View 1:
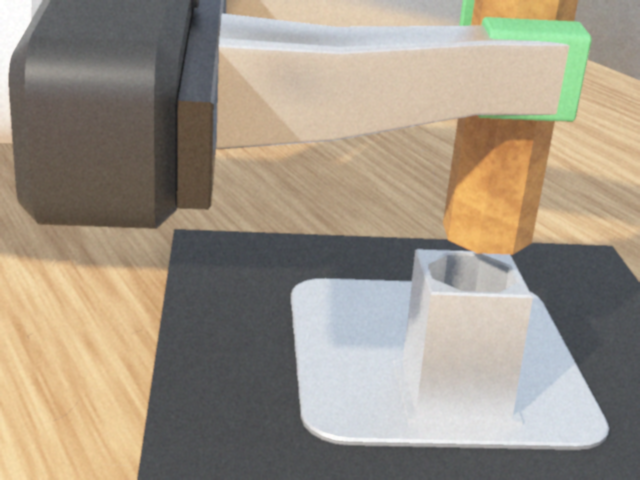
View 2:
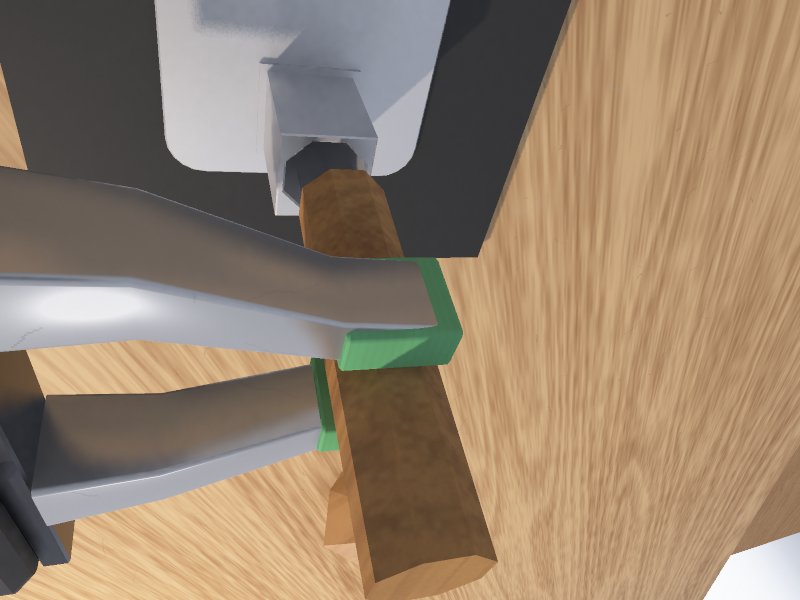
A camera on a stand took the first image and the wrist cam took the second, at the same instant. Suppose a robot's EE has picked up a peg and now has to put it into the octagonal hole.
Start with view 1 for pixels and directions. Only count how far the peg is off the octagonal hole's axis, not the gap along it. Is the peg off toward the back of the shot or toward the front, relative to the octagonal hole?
Toward the back

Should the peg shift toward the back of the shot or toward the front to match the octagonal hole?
Toward the front

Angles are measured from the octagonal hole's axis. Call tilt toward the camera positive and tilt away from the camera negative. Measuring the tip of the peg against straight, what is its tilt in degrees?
-5°

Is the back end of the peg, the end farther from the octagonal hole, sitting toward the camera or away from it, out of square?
Toward the camera

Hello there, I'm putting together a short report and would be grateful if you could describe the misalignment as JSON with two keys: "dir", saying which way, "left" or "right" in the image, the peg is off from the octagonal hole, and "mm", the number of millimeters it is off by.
{"dir": "right", "mm": 2.1}
